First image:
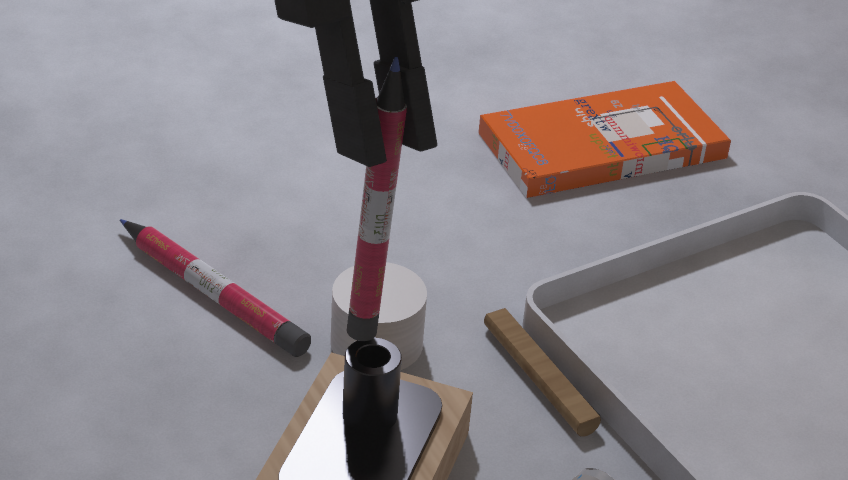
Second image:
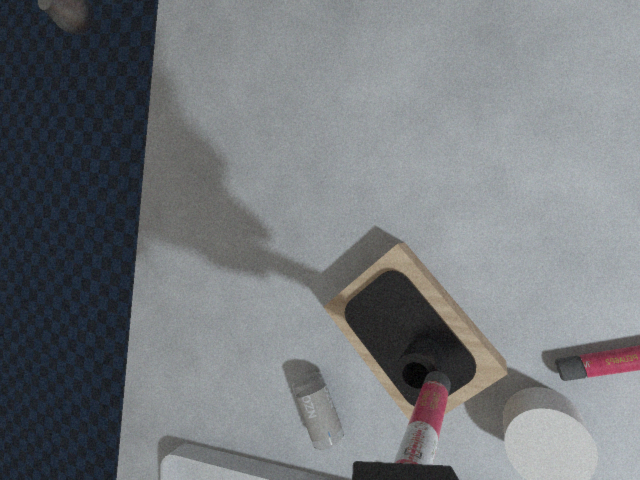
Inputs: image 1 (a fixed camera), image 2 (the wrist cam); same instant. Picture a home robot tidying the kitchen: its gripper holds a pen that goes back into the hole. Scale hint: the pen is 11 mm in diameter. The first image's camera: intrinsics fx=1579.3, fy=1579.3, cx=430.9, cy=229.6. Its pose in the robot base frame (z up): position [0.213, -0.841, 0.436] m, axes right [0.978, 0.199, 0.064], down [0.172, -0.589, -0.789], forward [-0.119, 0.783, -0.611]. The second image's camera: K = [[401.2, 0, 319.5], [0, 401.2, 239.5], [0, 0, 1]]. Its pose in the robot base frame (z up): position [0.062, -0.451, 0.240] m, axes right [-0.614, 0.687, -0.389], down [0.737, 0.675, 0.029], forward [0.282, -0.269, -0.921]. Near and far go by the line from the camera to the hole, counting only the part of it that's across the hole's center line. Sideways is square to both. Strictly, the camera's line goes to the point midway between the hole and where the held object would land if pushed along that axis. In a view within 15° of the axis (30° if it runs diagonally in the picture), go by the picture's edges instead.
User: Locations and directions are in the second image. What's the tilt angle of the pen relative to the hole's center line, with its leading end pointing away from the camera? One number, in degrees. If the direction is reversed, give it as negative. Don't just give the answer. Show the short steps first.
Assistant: Leading end at [437, 382]
50 mm back along its center line: [419, 445]
If it were straight, that would be at [419, 436]
The difference has a component of 8.7 px farther from the camera
At about 2.8 px/mm, that's 8.7 / 2.8 = 3.1 mm
Its back end leans asin(3.1 / 50) = 4° that way, so its leading end points closer to the camera
Final answer: -4
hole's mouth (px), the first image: [373, 355]
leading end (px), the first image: [361, 333]
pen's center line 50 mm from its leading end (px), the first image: [375, 222]
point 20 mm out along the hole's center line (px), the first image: [375, 313]
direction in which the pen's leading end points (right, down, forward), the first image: [-0.12, 0.80, 0.59]
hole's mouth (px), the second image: [415, 375]
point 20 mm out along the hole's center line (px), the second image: [407, 392]
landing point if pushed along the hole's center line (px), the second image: [438, 380]
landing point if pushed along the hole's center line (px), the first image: [361, 338]
